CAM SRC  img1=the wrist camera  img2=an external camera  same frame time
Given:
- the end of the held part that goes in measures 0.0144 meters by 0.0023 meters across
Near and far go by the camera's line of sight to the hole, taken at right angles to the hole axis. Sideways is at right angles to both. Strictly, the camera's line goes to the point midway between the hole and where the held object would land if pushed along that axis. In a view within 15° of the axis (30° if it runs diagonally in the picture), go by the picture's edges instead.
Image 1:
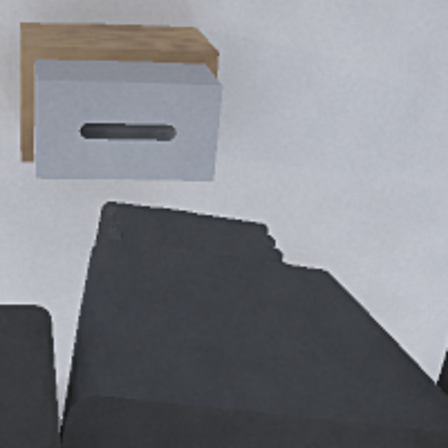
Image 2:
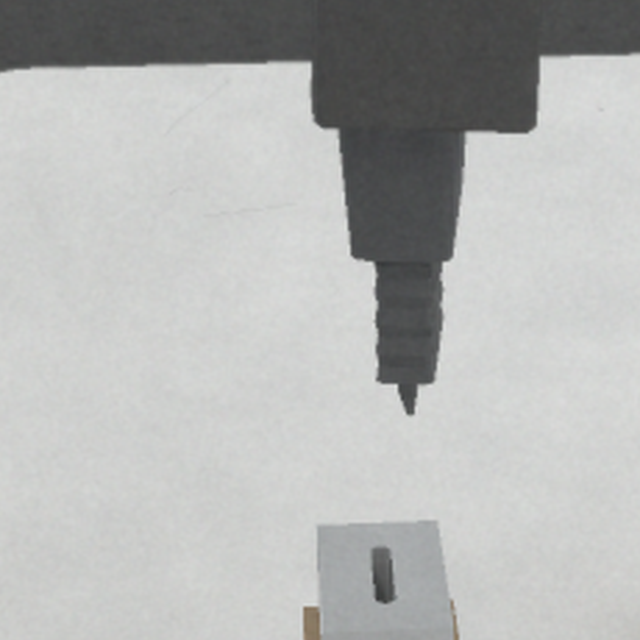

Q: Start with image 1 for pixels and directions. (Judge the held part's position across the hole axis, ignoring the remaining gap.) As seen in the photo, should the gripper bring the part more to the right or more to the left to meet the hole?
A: It should bring it more to the left.
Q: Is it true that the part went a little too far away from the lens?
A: Yes
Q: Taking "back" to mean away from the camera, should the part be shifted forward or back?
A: forward
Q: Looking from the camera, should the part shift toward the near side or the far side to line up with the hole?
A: Near side
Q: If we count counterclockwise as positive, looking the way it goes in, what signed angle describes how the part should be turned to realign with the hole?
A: 7°
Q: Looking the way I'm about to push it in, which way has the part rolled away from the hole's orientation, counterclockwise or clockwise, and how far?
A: Clockwise, 7°.
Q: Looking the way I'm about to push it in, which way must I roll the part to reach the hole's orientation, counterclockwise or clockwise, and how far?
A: Counterclockwise, 7°.
